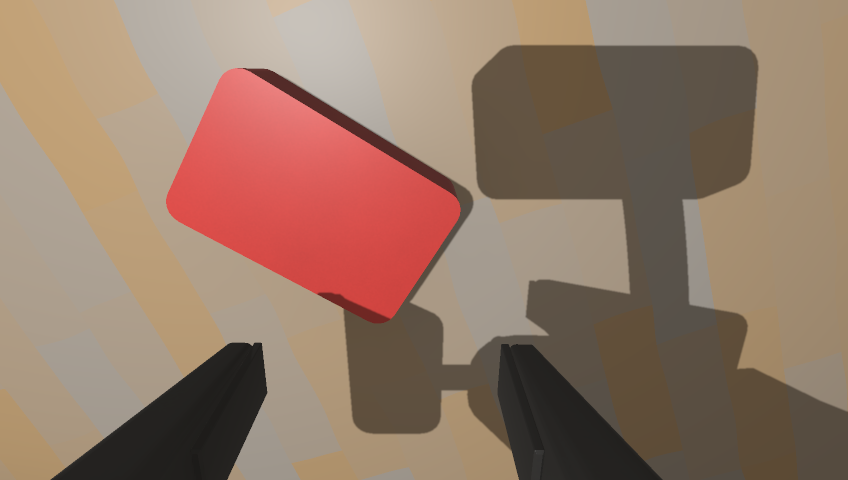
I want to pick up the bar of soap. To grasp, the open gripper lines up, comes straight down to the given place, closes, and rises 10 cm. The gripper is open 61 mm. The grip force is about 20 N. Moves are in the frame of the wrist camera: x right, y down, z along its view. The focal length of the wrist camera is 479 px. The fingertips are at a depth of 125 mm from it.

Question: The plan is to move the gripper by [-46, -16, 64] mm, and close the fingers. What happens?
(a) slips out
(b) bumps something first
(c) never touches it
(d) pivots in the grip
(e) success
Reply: b

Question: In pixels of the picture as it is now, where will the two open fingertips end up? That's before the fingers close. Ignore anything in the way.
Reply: [202, 283] and [357, 284]

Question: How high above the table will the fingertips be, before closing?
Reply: 11 mm

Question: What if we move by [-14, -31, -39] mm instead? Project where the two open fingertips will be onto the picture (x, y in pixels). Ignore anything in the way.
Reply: [114, 250] and [454, 253]

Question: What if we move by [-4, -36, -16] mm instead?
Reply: [225, 228] and [493, 231]
